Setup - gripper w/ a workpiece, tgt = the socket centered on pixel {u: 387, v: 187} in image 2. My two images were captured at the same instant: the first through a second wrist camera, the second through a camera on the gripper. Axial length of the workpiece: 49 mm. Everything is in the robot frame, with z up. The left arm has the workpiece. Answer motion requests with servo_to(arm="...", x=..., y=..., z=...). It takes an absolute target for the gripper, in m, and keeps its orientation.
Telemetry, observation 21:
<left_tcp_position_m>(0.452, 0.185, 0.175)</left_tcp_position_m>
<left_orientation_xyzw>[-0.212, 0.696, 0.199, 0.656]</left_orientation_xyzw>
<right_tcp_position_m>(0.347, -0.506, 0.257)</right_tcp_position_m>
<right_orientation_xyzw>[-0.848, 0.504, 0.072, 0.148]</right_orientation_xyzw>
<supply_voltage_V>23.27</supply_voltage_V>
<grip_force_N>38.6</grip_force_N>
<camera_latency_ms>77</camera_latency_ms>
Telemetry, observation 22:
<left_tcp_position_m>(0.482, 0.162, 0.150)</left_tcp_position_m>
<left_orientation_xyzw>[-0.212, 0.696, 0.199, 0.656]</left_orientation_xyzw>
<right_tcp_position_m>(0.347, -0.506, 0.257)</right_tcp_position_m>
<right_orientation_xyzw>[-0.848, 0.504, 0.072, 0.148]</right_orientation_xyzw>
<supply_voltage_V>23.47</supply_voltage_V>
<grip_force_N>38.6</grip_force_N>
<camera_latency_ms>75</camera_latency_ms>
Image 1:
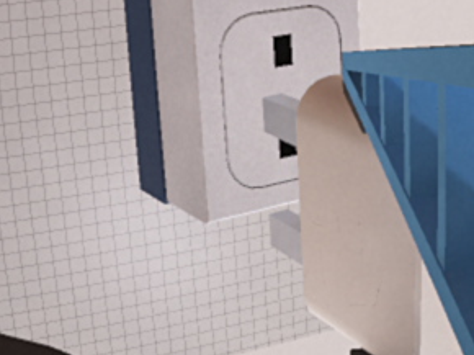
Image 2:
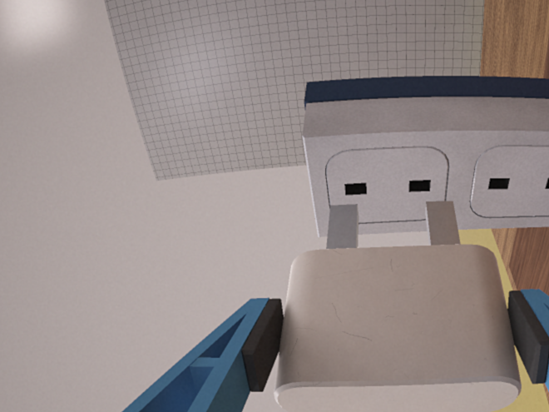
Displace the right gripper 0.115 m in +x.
servo_to(arm="right", x=0.462, y=-0.506, z=0.257)
